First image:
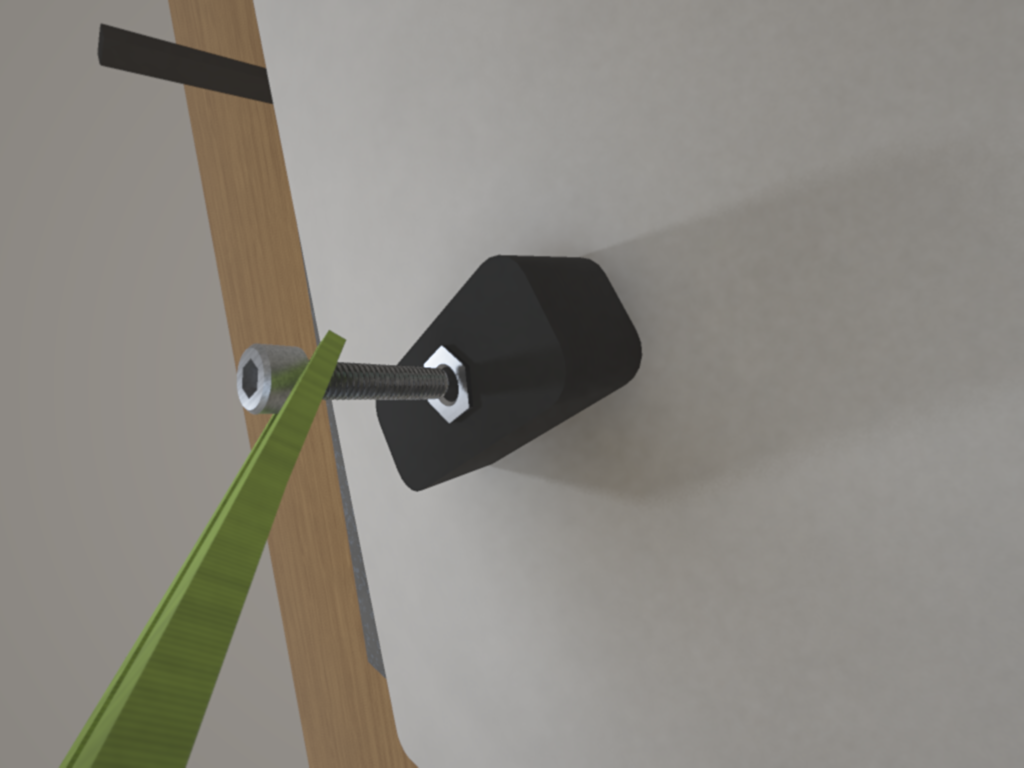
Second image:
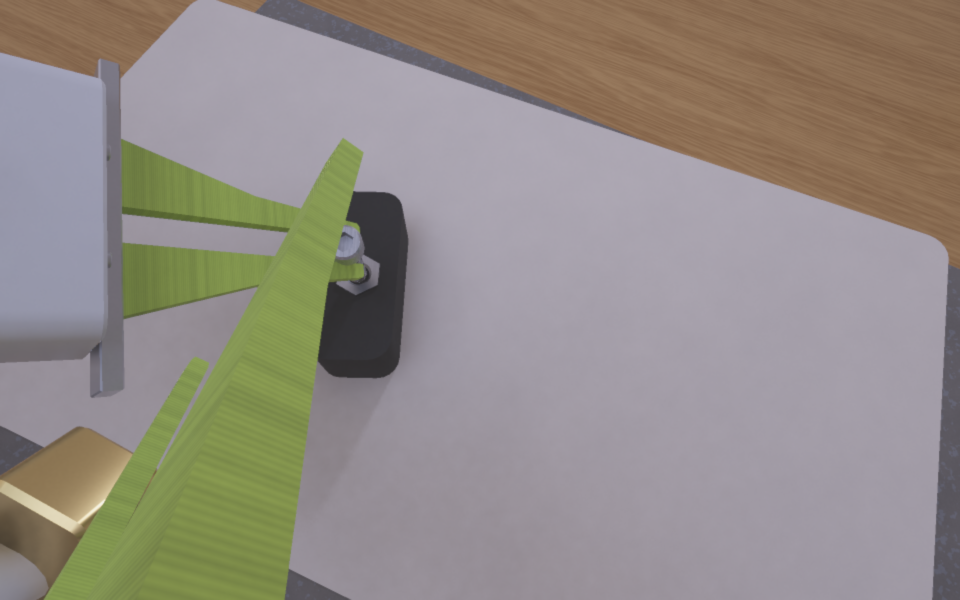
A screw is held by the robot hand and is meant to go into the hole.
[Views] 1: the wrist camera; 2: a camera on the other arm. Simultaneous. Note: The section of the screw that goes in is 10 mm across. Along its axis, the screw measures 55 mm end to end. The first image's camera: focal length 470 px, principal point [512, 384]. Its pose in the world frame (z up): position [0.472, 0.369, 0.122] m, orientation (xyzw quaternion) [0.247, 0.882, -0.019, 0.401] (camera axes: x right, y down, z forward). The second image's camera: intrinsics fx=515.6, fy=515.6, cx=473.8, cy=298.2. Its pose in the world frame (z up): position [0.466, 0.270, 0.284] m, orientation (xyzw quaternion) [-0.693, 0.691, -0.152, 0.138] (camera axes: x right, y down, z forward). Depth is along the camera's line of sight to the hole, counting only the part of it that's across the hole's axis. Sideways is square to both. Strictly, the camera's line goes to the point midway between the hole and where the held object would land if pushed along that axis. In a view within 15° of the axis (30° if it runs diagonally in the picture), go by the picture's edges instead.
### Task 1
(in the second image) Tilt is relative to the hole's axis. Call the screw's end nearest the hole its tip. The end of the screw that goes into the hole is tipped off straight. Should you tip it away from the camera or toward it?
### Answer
toward
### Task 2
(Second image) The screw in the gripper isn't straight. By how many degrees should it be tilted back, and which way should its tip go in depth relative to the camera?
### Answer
13°, tip toward the camera
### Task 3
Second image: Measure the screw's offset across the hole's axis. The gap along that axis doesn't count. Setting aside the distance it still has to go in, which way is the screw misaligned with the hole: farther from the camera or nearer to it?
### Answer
Nearer
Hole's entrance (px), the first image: [445, 385]
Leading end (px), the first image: [438, 383]
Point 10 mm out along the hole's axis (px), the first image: [418, 390]
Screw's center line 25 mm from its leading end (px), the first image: [368, 381]
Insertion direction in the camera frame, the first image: [0.72, -0.16, 0.68]
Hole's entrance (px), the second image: [358, 273]
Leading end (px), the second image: [357, 273]
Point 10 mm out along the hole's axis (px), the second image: [354, 265]
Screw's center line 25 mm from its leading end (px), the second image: [351, 260]
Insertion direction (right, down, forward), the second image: [-0.02, 0.40, 0.92]
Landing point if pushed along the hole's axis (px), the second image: [358, 276]
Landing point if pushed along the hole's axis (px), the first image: [447, 381]
